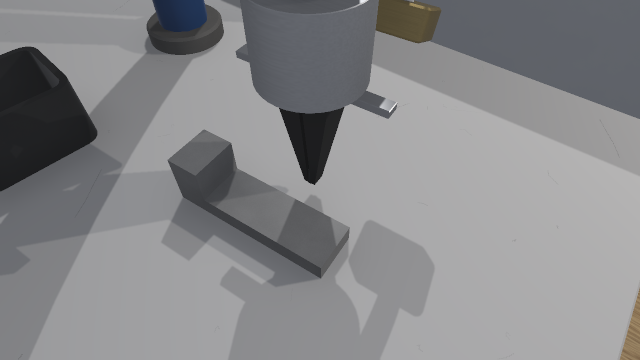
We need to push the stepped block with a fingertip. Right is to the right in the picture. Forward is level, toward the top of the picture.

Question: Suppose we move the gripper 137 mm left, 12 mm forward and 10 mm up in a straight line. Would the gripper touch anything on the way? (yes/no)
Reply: yes
